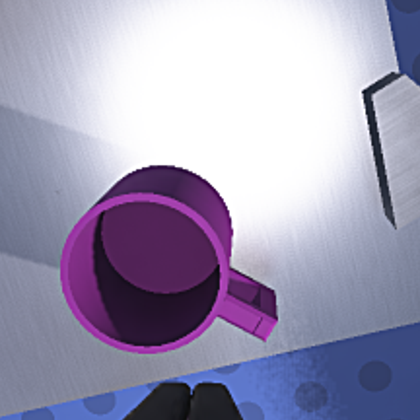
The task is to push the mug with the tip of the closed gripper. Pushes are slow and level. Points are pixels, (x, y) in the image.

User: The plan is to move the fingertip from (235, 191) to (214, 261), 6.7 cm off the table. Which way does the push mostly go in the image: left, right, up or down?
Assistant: down

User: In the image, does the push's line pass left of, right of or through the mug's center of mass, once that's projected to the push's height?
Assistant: Right of it

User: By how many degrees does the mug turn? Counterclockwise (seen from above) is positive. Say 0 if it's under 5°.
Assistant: -22
